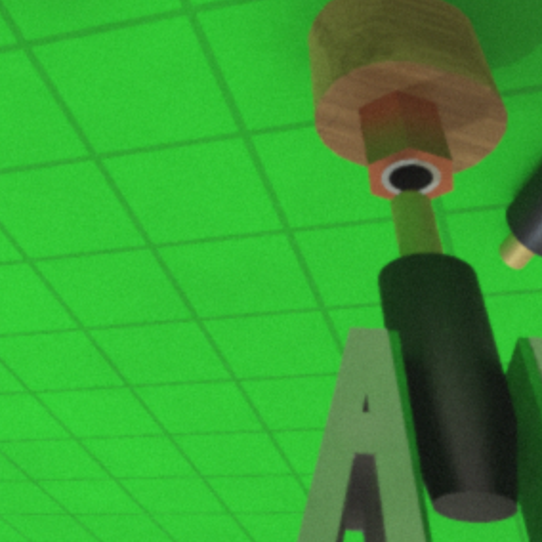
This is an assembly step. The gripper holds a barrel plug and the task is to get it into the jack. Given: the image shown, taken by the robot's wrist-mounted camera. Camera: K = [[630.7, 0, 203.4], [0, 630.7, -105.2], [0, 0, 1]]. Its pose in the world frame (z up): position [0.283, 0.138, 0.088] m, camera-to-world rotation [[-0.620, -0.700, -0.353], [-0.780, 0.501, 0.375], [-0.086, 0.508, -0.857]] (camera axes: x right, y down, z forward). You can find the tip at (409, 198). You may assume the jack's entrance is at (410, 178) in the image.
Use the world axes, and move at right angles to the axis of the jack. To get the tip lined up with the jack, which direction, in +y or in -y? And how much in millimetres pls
0.6 mm -y
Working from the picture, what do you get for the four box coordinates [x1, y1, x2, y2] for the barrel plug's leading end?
[395, 189, 424, 206]
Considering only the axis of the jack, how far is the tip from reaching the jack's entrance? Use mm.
3.3 mm
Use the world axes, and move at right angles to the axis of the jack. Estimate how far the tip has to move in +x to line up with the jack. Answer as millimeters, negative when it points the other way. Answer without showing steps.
-0.5
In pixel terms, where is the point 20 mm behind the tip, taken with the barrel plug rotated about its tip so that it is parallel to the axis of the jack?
(444, 363)
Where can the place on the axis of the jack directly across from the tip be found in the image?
(415, 199)
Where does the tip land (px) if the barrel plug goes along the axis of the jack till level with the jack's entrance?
(405, 177)
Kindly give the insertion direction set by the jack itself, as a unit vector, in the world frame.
[0.00, 0.00, -1.00]
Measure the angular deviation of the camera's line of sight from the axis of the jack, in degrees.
55
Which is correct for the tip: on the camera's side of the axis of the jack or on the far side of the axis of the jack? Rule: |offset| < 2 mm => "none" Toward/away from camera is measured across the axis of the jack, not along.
none
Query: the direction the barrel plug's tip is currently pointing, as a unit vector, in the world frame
[0.00, 0.00, -1.00]
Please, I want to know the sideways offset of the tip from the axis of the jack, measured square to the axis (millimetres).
0.8
